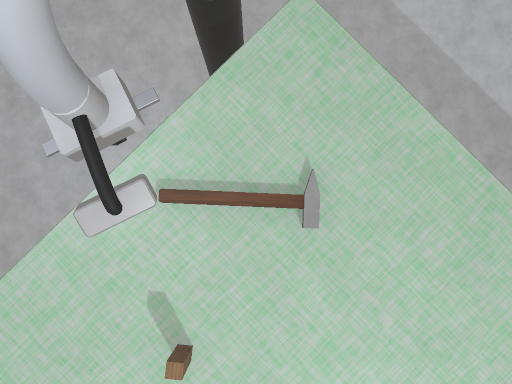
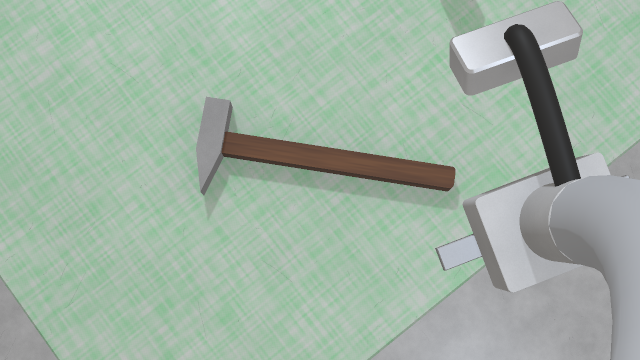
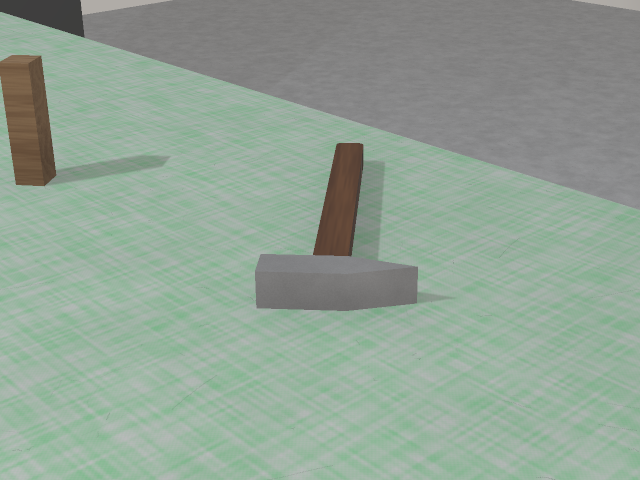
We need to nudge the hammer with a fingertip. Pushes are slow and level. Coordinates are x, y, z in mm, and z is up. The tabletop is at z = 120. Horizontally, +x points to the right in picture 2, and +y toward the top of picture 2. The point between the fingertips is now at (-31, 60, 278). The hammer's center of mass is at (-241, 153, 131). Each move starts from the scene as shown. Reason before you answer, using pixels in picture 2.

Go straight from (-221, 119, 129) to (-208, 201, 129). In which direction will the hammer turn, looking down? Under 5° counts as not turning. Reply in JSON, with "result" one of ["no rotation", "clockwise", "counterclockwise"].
Center of mass: (230, 141)
Path: (252, 179) to (268, 90)
Looking along the push, its line passes 26 mm right of the center of mass.
Pushing on the right turns it counterclockwise.
Answer: {"result": "counterclockwise"}

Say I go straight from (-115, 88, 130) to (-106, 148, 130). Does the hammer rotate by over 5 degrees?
Center of mass: (230, 141)
Path: (372, 213) to (381, 147)
Looking along the push, its line passes 135 mm right of the center of mass.
Pushing on the right turns it counterclockwise.
Answer: Yes
